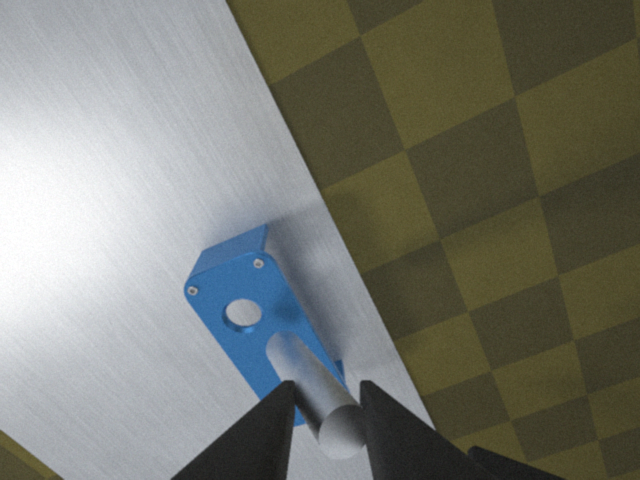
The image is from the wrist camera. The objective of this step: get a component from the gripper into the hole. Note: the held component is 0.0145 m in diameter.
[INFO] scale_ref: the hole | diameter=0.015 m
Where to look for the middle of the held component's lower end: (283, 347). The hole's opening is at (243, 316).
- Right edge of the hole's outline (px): (260, 318)
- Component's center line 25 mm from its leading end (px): (302, 372)
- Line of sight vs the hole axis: 38°

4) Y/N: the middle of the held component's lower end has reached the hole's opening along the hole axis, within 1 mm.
No
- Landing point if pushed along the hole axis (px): (284, 330)
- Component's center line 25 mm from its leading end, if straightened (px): (280, 397)

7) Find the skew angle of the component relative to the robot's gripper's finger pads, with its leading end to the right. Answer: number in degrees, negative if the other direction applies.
-20

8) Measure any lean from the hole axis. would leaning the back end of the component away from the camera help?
yes

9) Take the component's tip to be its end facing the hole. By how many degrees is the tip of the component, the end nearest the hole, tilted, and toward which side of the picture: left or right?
14° to the left

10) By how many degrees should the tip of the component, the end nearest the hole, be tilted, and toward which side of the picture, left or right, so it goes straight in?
14° to the right

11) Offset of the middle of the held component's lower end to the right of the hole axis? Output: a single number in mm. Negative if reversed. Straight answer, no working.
18.4

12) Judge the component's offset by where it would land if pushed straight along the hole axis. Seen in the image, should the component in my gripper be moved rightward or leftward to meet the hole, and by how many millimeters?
Leftward, 18.4 mm

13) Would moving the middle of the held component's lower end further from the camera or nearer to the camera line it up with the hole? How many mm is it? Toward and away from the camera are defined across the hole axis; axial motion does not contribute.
4.6 mm nearer
